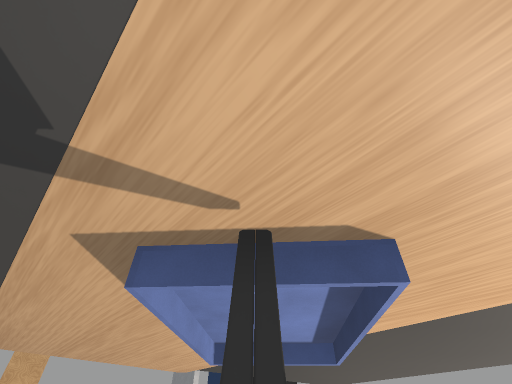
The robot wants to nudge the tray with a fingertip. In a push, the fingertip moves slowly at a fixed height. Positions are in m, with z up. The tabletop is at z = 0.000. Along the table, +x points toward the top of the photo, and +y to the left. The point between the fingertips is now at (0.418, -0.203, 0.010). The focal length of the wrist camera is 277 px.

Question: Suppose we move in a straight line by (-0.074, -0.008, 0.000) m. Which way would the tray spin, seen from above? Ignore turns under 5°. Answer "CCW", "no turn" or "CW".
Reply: no turn
